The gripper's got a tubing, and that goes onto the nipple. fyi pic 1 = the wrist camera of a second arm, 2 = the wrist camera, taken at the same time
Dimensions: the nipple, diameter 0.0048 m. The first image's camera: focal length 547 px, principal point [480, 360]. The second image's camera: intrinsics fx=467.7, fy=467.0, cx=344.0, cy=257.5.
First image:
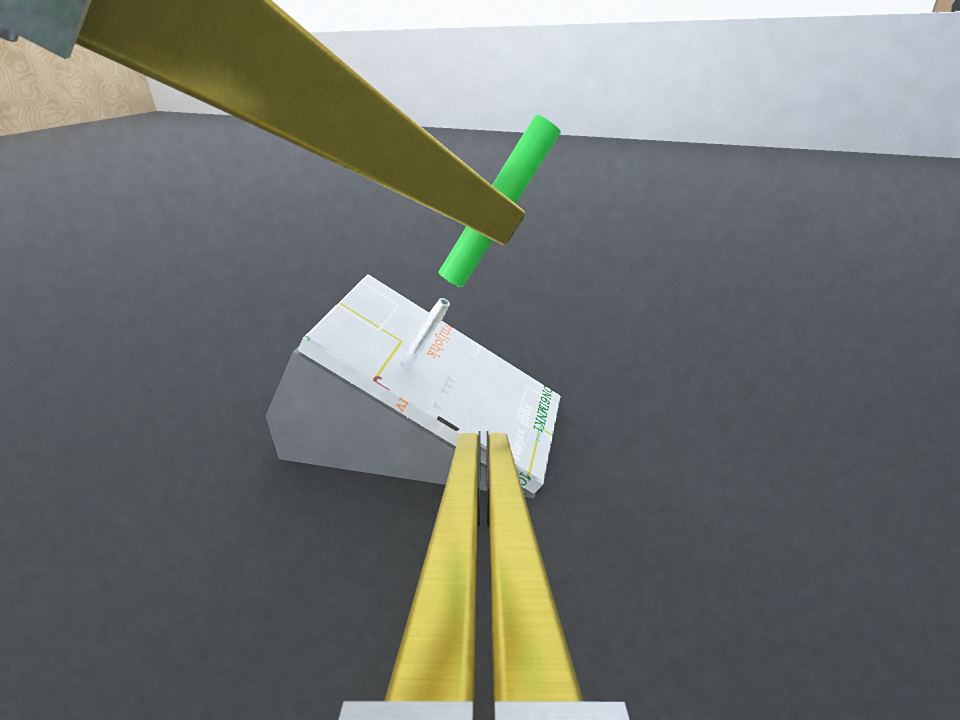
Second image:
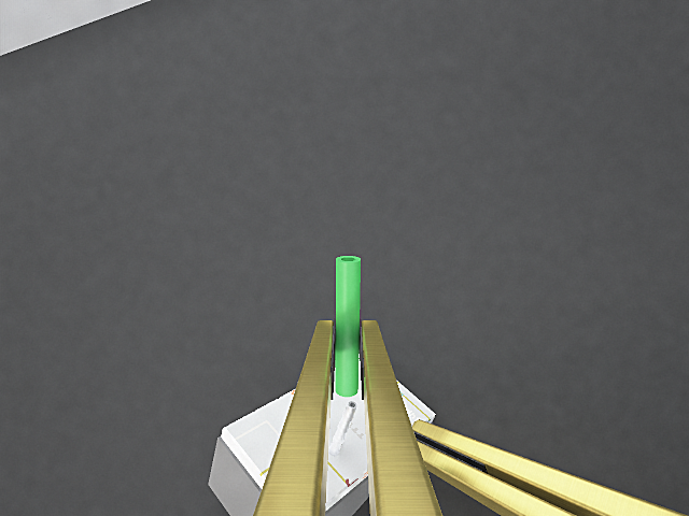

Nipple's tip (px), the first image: [444, 302]
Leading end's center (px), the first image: [450, 280]
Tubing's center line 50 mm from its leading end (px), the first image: [541, 134]
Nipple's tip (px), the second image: [352, 404]
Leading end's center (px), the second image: [346, 391]
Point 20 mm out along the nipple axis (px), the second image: [367, 368]
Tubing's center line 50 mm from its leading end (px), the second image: [348, 268]
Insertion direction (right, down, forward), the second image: [-0.26, 0.83, 0.49]
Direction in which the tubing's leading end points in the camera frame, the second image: [-0.01, 0.96, 0.28]
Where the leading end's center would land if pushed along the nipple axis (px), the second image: [342, 401]
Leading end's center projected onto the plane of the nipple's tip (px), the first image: [442, 293]
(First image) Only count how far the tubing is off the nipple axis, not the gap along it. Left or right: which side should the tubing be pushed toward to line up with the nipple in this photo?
right
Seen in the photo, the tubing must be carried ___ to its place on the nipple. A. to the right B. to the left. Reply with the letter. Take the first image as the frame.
A
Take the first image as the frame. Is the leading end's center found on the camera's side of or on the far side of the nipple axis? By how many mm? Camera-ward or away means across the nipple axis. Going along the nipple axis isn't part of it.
Far side, 3.5 mm
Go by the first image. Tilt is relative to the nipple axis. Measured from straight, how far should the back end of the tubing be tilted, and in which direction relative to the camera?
20.5°, toward the camera
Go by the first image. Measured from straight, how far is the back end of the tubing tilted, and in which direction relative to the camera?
20.5°, away from the camera
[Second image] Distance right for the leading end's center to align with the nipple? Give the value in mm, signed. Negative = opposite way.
4.0
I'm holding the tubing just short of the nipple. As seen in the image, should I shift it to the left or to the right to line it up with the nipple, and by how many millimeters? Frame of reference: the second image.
To the right, 4.0 mm
